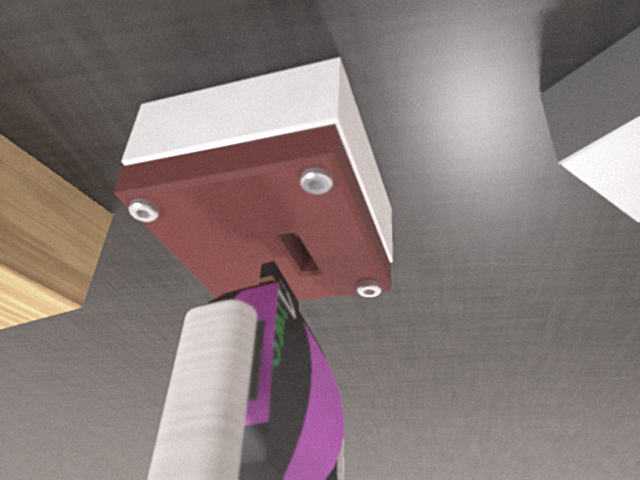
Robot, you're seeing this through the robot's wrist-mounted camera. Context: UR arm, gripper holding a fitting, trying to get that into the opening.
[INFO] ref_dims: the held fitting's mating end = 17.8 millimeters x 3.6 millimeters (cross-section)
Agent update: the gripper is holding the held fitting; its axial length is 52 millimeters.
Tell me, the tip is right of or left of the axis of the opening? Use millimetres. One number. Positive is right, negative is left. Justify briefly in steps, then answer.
Tip at x=280, y=282, opening at x=299, y=256
Gap along the axis ≈ 7.8 mm
Pushed straight in, it lands at x=283, y=257
Its miss has a component of 15.2 px left
Scale that way ≈ 3.69 px/mm
Offset = 15.2 / 3.69 = 4.1 mm
Final answer: -4.1
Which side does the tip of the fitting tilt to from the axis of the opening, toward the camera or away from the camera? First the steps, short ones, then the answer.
If it were straight, the fitting would be seen about 61° from end-on
It's seen about 49° from end-on
Its rear end leans 61 - 49 = 12° toward the camera, so its tip points away from the camera
Final answer: Away
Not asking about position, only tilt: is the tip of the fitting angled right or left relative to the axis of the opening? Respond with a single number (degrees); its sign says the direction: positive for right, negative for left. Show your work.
Tip at x=280, y=282
30 mm back along its center line: x=272, y=384
If it were straight, that would be at x=268, y=395
The difference has a component of 3.1 px right
At about 4.38 px/mm, that's 3.1 / 4.38 = 0.7 mm
Its rear end leans asin(0.7 / 30) = 1° that way, so its tip points left
Final answer: -1
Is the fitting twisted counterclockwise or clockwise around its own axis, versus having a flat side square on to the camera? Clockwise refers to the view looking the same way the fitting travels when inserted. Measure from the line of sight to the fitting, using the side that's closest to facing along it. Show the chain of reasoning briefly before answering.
Across its tip, its midline runs from x=275, y=284 to x=286, y=281
Square to the camera, that would run from x=274, y=282 to x=287, y=283
So it's rolled about 25° counterclockwise
Final answer: Counterclockwise
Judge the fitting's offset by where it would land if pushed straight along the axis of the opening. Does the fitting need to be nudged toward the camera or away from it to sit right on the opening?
Toward it
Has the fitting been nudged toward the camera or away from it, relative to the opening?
Away from it
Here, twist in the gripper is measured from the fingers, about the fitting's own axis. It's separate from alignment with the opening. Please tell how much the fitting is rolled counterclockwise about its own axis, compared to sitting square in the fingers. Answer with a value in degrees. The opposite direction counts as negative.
0
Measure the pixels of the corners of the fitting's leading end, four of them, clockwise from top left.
x=262, y=263, x=274, y=260, x=298, y=300, x=286, y=303
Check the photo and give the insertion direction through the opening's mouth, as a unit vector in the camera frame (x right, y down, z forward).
[0.06, -0.82, 0.56]
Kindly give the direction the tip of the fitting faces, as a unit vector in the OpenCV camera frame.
[0.02, -0.70, 0.72]
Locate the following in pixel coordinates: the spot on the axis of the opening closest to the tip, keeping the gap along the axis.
x=296, y=281
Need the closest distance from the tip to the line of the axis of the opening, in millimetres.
4.4
